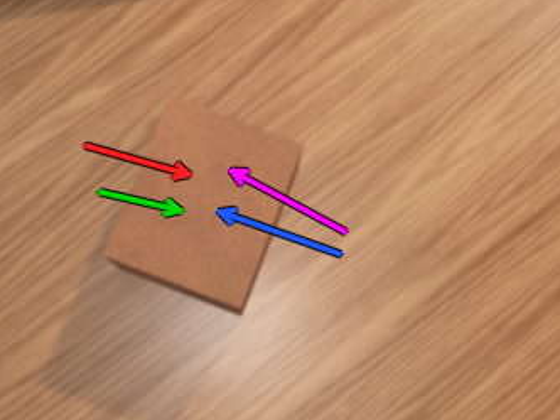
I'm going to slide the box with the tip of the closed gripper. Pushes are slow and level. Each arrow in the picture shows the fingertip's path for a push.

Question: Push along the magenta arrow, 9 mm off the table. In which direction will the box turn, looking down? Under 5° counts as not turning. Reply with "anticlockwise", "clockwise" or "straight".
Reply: anticlockwise
